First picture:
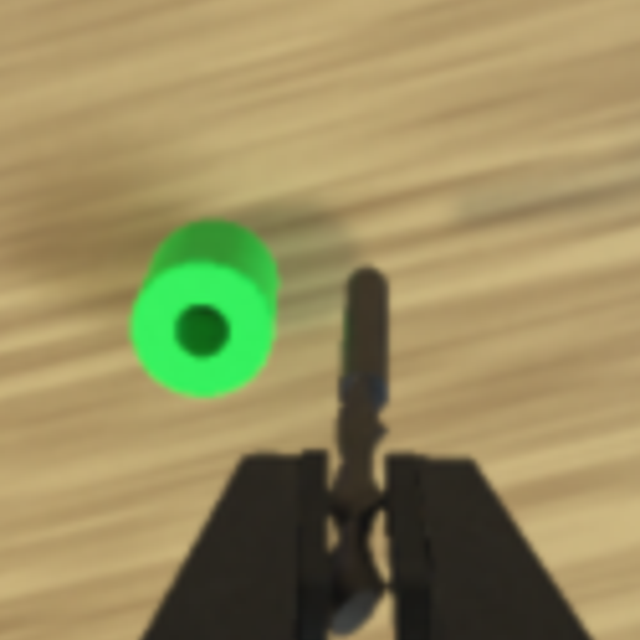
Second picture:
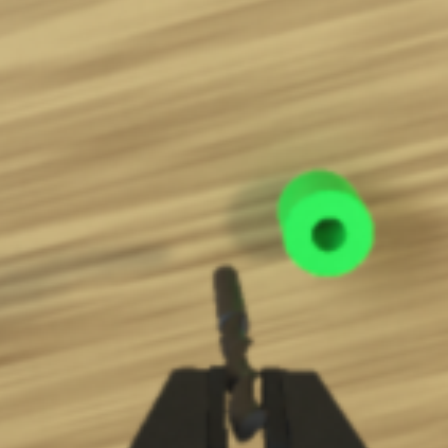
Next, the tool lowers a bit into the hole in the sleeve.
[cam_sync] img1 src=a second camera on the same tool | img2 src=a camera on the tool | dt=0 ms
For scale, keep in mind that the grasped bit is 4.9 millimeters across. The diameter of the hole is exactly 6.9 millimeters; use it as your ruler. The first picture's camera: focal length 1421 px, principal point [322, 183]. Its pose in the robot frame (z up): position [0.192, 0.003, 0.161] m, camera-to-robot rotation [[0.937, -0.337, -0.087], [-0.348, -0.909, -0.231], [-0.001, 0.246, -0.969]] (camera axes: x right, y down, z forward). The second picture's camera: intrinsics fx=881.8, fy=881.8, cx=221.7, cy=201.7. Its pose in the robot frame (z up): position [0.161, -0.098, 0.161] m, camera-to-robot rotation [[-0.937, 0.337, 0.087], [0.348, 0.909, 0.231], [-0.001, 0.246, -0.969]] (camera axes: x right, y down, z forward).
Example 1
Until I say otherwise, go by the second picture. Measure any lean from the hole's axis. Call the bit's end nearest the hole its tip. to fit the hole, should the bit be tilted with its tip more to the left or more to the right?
right
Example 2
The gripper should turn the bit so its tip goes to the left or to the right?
So the tip goes to the right.
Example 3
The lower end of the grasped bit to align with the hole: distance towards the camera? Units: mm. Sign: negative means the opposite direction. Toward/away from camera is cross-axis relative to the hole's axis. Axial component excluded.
3.0
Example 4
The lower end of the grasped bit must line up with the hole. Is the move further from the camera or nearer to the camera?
Nearer
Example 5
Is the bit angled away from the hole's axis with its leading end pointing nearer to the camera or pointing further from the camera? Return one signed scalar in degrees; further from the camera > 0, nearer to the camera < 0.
3
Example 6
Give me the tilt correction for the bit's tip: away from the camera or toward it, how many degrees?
Toward the camera, 3°
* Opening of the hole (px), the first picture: [201, 330]
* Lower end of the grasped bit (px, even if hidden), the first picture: [367, 284]
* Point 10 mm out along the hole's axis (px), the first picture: [194, 362]
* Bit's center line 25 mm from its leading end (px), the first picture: [363, 379]
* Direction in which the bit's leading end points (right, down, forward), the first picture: [0.04, -0.30, 0.95]
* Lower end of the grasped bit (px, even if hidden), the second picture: [225, 277]
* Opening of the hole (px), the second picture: [329, 234]
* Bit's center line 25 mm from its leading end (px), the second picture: [232, 319]
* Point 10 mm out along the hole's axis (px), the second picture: [335, 250]
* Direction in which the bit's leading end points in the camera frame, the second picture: [-0.04, -0.19, 0.98]
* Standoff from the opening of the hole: 3.9 mm
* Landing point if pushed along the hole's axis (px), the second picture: [225, 270]
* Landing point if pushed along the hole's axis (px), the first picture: [366, 274]
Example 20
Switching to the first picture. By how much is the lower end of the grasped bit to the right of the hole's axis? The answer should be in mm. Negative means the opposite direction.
18.9
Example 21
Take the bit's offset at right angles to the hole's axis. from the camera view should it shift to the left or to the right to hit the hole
to the left
